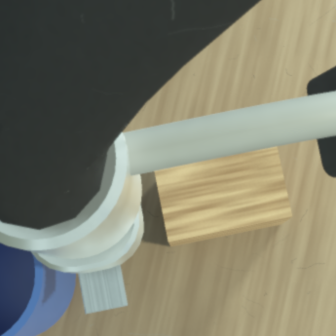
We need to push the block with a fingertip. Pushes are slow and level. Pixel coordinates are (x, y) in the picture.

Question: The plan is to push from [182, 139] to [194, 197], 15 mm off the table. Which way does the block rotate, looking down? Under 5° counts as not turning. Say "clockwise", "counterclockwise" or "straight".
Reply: counterclockwise

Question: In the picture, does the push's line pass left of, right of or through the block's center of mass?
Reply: Left of it

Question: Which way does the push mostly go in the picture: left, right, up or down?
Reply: down
